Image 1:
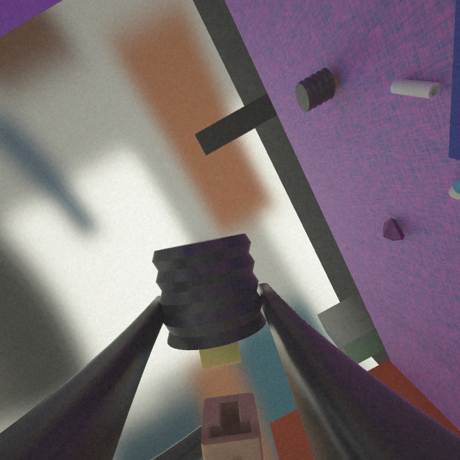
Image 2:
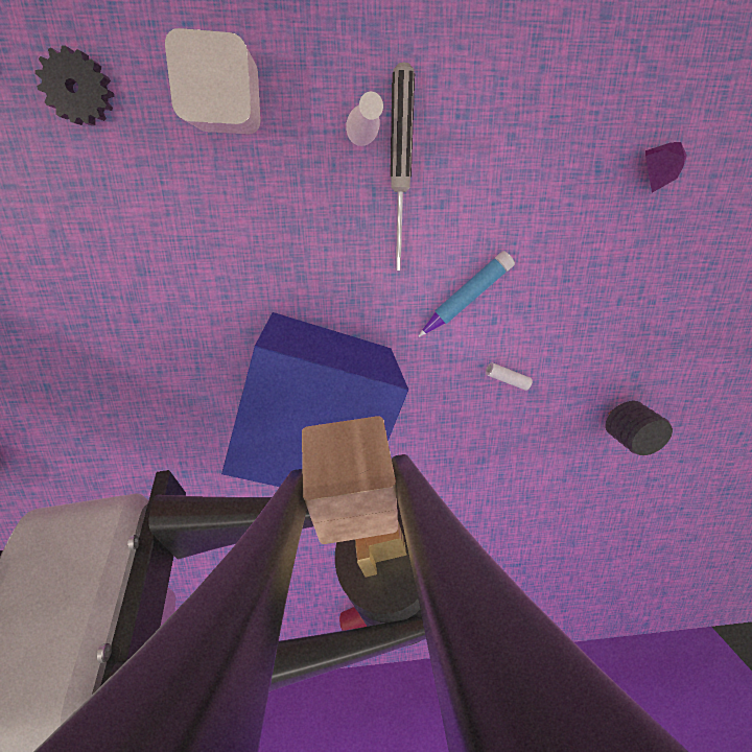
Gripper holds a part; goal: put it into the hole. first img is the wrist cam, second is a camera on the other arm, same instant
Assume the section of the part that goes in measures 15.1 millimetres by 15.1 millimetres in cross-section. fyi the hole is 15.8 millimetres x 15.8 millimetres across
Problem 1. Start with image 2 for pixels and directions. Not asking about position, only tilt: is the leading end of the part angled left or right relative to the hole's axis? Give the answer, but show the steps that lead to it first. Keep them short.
Leading end at [376, 534]
30 mm back along its center line: [393, 572]
If it were straight, that would be at [381, 569]
The difference has a component of 11.4 px right
At about 2.66 px/mm, that's 11.4 / 2.66 = 4.3 mm
Its rear end leans asin(4.3 / 30) = 8° that way, so its leading end points left
Final answer: Left

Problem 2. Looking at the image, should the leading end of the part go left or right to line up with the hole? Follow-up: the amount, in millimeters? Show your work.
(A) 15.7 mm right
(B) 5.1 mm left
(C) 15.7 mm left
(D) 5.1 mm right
Leading end at [376, 534], hole at [354, 502]
Gap along the axis ≈ 22.3 mm
Pushed straight in, it lands at [372, 500]
Its miss has a component of 17.6 px right
Scale that way ≈ 3.45 px/mm
Offset = 17.6 / 3.45 = 5.1 mm
Final answer: B

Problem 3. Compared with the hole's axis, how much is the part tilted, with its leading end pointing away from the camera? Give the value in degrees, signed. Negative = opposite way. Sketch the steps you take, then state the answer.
Leading end at [376, 534]
30 mm back along its center line: [393, 572]
If it were straight, that would be at [381, 569]
The difference has a component of 6.6 px closer to the camera
At about 2.74 px/mm, that's 6.6 / 2.74 = 2.4 mm
Its rear end leans asin(2.4 / 30) = 5° that way, so its leading end points farther from the camera
Final answer: 5
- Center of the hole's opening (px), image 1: [229, 416]
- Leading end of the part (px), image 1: [222, 356]
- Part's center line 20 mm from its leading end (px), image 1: [213, 308]
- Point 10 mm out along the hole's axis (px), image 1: [227, 393]
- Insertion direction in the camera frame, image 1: [0.11, 0.99, 0.13]
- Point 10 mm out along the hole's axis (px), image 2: [358, 518]
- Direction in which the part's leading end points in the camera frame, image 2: [-0.21, -0.73, -0.65]
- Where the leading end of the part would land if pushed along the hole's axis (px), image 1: [228, 405]

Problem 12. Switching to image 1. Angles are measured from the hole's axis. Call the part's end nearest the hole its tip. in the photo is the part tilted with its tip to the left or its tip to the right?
right

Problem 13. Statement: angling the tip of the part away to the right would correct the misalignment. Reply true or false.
false
